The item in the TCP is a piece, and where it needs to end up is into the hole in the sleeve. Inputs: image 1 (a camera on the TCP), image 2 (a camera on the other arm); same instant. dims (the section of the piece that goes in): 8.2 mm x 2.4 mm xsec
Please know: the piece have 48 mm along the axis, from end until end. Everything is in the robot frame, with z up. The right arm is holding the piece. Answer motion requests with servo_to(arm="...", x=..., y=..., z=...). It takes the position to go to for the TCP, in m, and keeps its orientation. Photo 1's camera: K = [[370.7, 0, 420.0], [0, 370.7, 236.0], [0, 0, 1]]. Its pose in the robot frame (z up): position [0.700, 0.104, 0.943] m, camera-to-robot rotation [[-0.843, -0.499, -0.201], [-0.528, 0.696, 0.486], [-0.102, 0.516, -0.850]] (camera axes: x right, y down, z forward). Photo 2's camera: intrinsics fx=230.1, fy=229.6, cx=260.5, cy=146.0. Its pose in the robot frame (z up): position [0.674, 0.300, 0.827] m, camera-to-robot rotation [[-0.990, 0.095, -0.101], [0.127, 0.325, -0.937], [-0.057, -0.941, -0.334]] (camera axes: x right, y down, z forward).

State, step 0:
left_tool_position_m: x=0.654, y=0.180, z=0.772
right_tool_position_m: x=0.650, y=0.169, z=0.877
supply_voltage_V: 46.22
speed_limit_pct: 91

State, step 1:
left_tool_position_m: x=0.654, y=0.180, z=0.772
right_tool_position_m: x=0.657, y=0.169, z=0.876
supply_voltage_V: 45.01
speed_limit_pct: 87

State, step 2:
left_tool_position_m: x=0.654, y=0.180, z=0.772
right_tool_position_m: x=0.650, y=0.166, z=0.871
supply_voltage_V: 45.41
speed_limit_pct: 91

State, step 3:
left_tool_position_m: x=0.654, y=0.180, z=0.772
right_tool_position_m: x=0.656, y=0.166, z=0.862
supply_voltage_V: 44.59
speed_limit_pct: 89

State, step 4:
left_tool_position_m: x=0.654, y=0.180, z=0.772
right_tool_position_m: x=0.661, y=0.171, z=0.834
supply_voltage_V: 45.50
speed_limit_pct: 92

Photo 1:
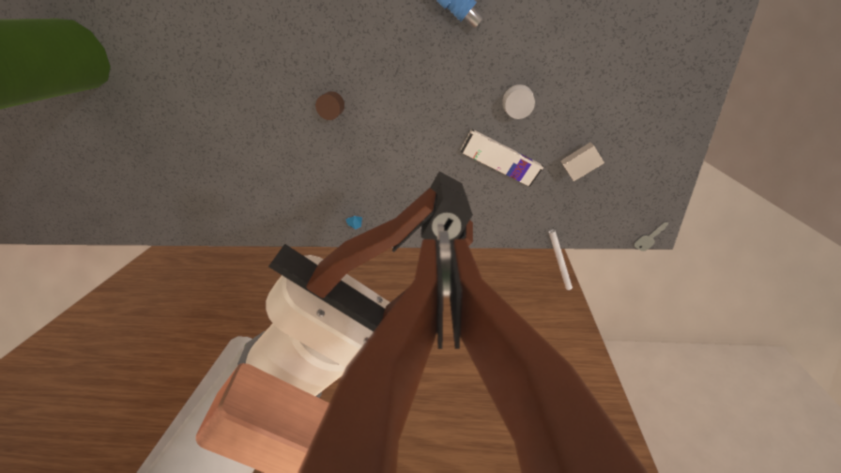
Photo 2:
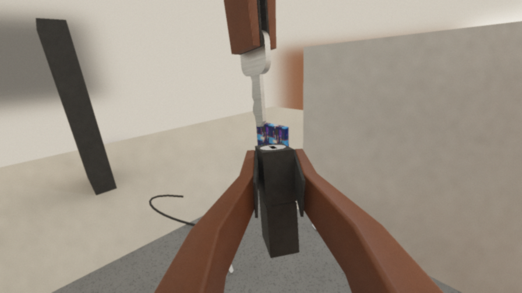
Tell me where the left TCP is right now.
x=0.654, y=0.180, z=0.772

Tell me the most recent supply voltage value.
45.50 V
